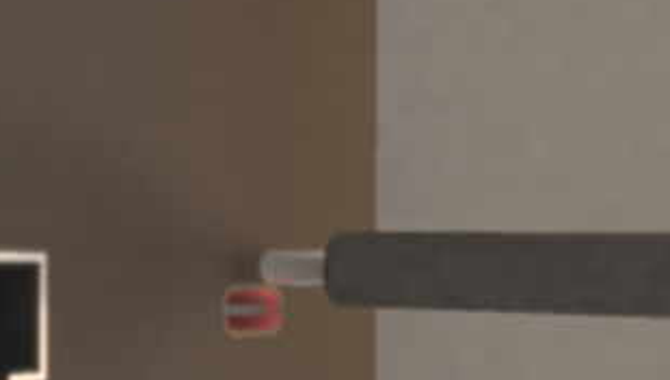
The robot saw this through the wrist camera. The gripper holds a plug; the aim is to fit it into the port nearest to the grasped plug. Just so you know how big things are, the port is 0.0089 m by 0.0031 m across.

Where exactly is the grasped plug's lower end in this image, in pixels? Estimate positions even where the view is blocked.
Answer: [290, 267]
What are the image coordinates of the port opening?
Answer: [253, 310]
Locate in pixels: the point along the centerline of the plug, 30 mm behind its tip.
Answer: [651, 274]
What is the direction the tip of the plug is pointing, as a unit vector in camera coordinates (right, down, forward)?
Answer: [-0.75, -0.02, 0.66]
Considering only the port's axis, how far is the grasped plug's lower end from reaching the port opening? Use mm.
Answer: 2 mm
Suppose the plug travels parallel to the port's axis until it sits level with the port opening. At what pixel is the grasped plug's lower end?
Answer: [266, 267]
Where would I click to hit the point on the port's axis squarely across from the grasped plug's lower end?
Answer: [277, 310]
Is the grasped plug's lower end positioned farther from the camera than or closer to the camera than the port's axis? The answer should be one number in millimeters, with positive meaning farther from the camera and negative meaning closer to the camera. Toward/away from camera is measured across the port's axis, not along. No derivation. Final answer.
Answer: 2
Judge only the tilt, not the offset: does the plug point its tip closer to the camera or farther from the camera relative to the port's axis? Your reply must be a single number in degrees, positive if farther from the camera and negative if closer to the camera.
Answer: 8.9
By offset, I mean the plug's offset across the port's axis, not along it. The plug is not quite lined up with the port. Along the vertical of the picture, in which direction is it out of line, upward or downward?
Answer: Upward
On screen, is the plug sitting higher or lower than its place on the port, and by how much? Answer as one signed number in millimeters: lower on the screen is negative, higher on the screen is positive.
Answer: +3 mm
